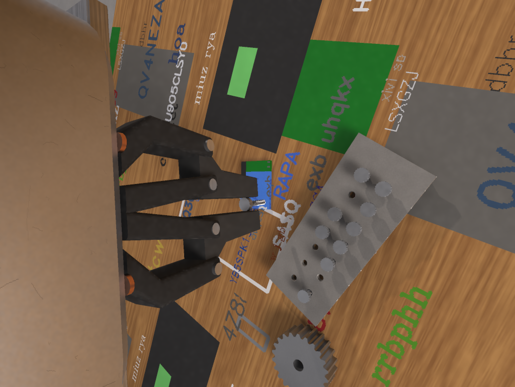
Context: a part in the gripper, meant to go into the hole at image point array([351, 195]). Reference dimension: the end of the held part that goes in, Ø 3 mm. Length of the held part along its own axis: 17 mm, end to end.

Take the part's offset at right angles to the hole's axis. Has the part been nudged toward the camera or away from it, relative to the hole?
Away from it
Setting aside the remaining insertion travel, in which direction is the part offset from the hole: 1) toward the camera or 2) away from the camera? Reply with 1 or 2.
2
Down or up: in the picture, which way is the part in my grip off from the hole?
down
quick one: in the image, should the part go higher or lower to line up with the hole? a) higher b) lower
a
